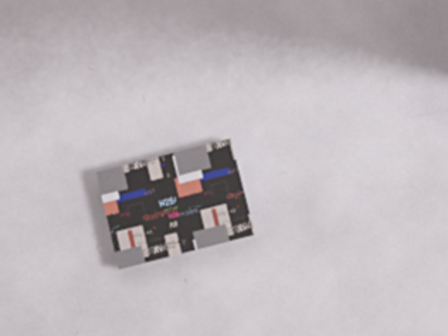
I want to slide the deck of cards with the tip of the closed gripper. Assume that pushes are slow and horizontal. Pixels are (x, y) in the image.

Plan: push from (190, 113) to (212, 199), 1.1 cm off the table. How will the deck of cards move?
It slides, and turns clockwise by about 30° (seen from above).
